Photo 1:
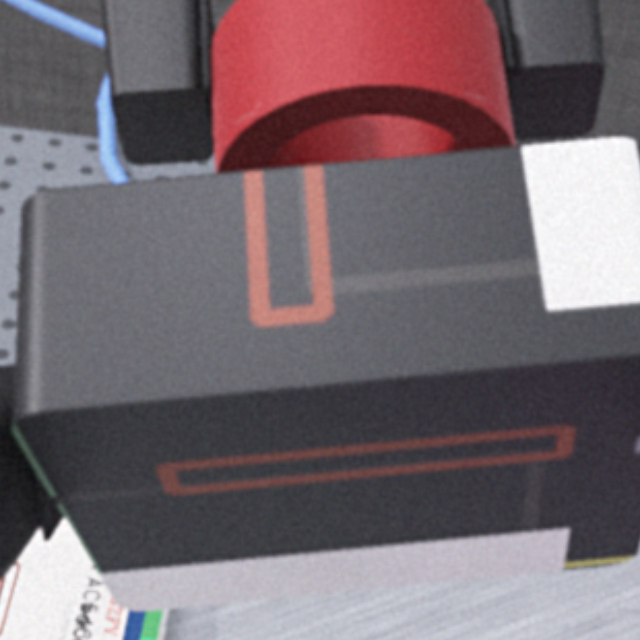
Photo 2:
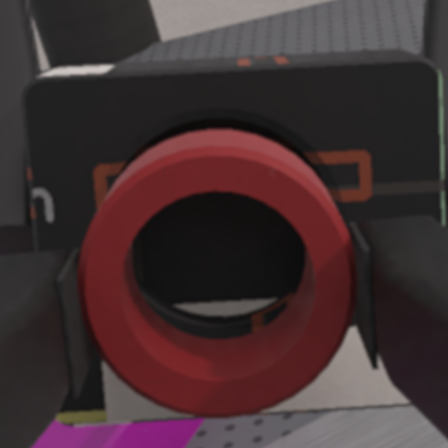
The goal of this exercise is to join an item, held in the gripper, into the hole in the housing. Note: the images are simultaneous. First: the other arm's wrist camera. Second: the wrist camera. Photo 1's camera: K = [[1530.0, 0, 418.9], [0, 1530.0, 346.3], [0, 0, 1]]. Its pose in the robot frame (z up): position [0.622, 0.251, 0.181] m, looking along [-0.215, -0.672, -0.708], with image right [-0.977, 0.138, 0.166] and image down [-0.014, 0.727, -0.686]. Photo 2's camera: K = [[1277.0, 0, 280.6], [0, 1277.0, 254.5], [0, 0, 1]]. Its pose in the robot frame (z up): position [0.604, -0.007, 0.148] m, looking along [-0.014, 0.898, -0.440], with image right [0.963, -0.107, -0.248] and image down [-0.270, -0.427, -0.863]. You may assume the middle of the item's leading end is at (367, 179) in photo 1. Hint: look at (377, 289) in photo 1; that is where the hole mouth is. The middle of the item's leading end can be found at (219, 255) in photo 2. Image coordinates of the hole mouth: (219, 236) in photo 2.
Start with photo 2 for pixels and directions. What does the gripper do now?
It's lined up and straight, so slide it straight in.
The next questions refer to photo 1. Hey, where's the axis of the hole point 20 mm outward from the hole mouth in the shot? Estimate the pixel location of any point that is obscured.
(362, 125)
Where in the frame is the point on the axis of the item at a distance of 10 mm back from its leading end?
(360, 101)
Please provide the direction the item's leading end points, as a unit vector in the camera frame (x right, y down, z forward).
[0.09, 0.87, -0.48]
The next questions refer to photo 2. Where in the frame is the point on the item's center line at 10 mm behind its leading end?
(218, 273)
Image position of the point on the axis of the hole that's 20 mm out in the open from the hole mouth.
(218, 269)
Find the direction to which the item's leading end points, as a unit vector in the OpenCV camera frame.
[-0.04, -0.20, 0.98]
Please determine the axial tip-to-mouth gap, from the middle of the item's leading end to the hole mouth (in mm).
13 mm
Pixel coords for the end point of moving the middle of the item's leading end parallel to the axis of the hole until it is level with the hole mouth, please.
(219, 235)
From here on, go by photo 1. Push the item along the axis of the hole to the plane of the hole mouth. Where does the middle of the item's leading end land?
(377, 288)
